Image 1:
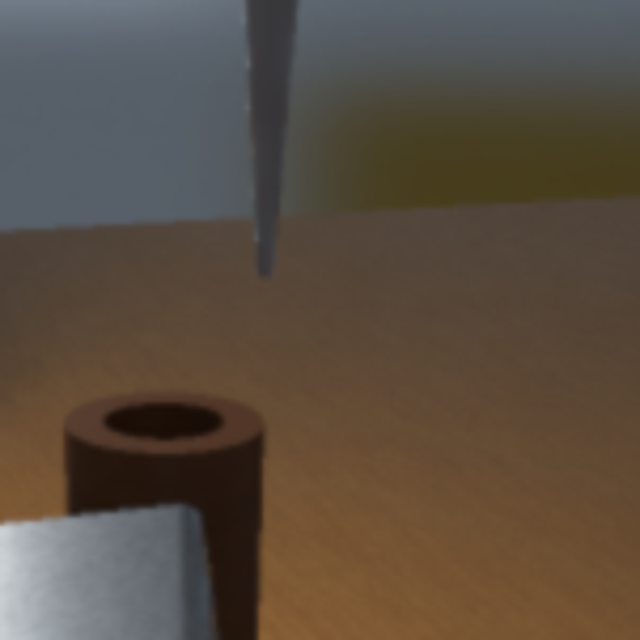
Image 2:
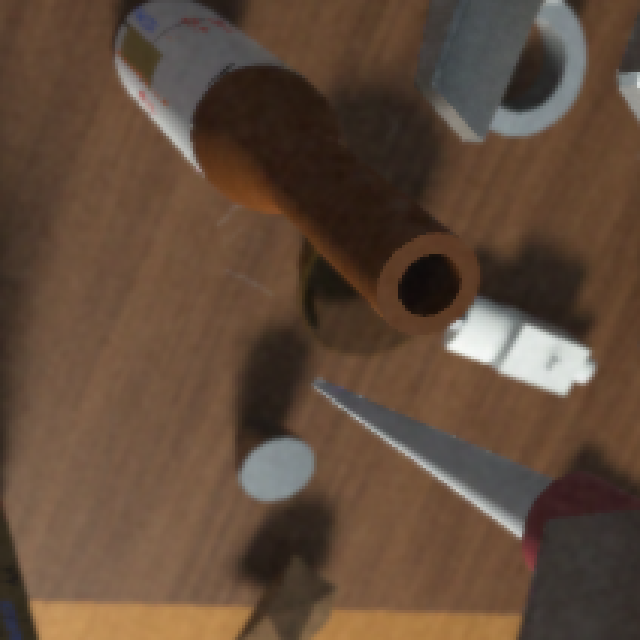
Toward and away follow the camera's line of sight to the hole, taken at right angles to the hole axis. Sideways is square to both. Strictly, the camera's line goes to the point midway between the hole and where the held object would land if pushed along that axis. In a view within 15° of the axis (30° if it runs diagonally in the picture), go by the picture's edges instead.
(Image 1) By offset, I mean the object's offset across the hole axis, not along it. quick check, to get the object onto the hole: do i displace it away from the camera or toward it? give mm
toward the camera, 19.1 mm
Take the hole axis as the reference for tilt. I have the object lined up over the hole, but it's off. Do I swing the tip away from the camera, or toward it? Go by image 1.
Toward the camera.
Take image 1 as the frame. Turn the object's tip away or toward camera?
toward
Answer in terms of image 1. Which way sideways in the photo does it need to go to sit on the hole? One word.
left
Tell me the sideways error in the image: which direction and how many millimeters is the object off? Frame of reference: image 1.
Right, 8.3 mm
